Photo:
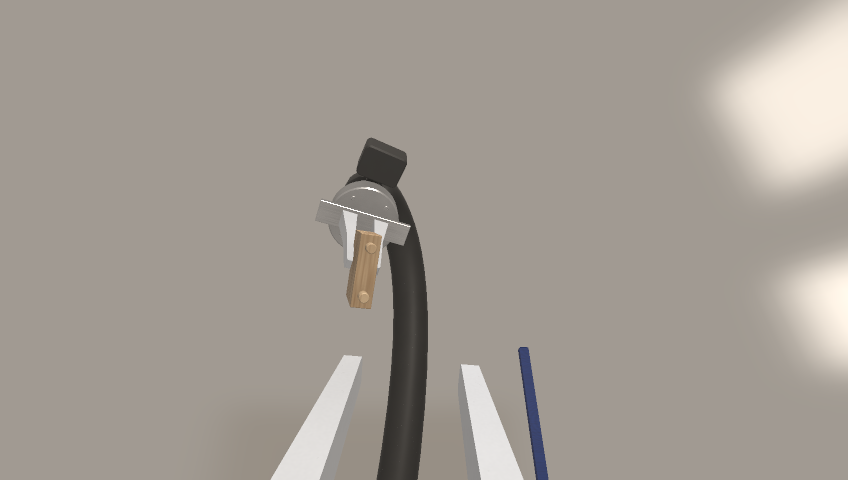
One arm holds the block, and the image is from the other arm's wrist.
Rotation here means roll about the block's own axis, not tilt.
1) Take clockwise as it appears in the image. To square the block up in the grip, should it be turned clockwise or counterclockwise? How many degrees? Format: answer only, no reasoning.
clockwise, 8°
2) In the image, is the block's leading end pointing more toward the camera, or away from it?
toward
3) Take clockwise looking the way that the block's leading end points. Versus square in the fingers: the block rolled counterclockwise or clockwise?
clockwise
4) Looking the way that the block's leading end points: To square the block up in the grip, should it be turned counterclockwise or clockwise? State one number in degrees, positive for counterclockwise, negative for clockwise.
8
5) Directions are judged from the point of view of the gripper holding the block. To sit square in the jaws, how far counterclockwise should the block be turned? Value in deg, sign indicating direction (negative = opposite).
8
